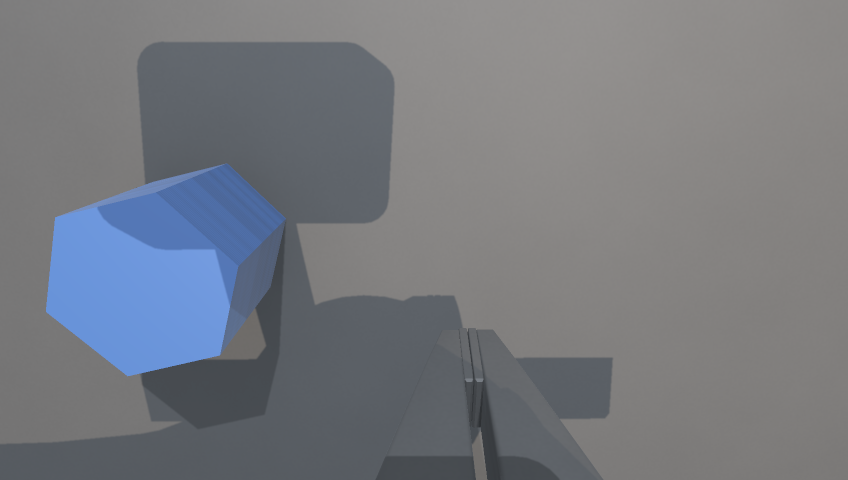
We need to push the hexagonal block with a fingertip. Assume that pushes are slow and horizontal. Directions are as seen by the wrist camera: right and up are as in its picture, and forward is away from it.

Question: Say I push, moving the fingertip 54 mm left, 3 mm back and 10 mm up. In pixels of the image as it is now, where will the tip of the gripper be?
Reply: (212, 306)

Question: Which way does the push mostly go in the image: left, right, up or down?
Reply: left

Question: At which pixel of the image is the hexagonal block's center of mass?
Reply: (182, 258)

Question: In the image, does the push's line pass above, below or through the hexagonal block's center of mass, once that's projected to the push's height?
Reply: Below it

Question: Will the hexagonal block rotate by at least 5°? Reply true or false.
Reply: true

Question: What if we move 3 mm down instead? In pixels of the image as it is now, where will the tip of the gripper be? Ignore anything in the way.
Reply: (466, 366)

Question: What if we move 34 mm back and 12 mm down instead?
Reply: (483, 472)

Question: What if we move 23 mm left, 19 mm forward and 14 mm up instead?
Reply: (367, 278)
